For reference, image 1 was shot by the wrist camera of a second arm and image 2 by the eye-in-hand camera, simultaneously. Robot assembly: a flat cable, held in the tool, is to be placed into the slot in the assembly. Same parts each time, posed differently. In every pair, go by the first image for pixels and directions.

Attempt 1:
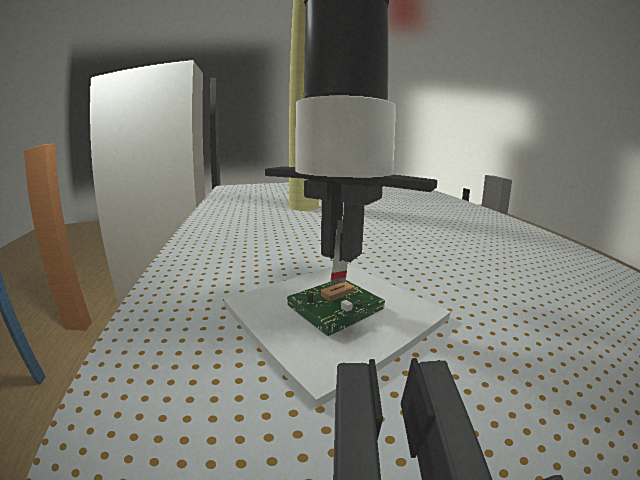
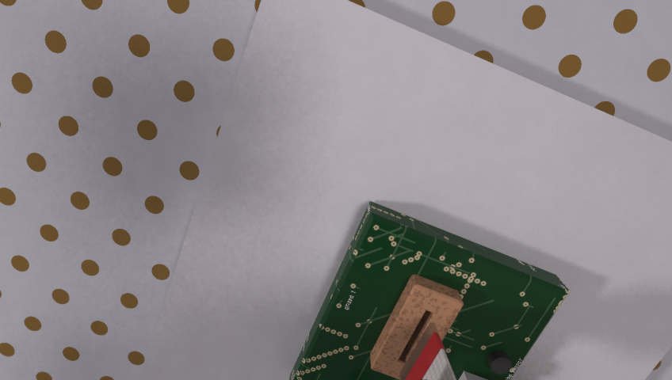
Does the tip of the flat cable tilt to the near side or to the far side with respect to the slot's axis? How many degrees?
Near side, 4°

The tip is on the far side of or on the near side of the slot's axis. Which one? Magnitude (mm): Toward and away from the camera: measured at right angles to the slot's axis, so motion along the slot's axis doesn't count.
Far side, 0.2 mm

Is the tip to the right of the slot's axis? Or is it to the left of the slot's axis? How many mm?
Left, 0.2 mm

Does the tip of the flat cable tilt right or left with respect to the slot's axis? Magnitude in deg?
Left, 4°

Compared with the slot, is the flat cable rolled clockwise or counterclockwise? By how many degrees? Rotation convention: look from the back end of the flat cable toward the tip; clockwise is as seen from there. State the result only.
Clockwise, 4°

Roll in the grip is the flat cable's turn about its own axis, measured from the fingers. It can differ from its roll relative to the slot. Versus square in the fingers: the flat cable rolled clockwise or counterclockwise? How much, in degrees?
Clockwise, 25°

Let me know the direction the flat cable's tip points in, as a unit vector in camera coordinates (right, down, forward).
[-0.09, 0.96, 0.25]

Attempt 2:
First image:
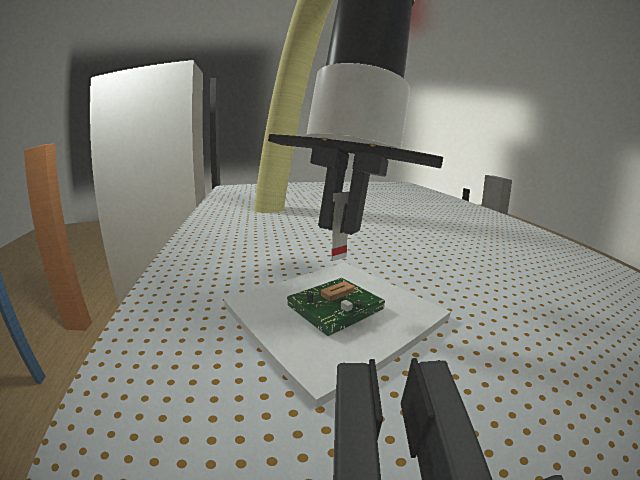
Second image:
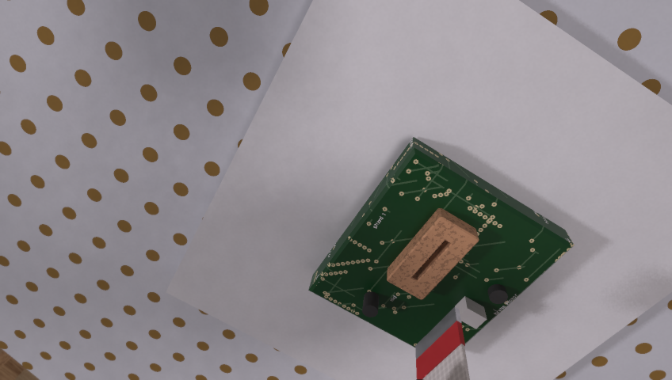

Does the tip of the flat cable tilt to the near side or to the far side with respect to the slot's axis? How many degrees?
0°

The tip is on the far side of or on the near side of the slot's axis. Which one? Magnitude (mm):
Far side, 0.3 mm

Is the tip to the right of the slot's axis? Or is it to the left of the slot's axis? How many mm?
Left, 0.1 mm

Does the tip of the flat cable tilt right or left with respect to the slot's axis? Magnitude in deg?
0°

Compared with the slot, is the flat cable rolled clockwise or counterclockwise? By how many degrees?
0°

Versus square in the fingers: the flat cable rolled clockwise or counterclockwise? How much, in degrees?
Clockwise, 30°

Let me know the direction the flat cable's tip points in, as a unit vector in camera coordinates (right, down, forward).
[-0.02, 0.95, 0.33]
